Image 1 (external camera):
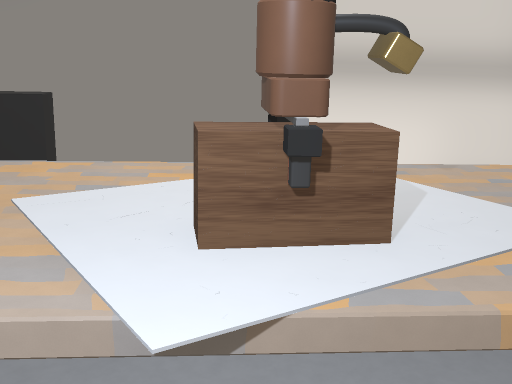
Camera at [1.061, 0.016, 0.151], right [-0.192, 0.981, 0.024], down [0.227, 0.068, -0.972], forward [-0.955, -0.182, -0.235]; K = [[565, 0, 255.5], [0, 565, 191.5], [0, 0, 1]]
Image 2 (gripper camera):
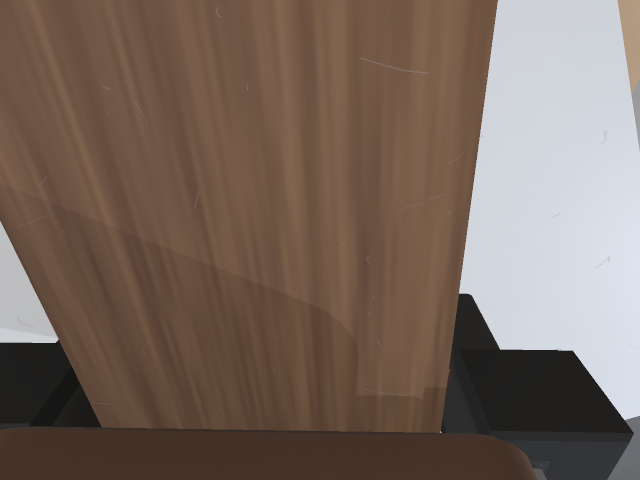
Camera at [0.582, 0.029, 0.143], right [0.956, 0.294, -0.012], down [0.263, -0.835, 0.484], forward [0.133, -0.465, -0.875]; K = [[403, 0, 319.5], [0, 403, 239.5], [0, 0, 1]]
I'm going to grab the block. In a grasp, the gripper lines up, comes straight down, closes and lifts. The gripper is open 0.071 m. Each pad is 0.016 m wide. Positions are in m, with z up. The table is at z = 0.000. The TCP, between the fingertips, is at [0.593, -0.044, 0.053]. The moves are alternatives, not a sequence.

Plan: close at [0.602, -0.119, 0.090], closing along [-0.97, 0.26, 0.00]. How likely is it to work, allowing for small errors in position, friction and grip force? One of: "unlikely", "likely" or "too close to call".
unlikely

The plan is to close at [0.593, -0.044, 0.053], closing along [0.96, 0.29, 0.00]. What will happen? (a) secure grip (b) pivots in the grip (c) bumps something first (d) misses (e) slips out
a

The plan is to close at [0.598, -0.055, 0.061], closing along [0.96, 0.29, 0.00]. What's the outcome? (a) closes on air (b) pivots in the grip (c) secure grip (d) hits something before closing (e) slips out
c

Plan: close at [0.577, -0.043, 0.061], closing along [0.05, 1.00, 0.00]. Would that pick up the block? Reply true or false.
false

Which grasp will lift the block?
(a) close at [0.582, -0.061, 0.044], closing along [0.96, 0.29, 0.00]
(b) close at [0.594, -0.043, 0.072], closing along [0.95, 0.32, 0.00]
(b)

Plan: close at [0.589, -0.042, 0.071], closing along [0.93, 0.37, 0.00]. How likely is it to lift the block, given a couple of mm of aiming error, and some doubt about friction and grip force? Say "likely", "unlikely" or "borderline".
borderline

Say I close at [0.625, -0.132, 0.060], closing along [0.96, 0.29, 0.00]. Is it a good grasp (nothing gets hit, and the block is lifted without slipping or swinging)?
No.
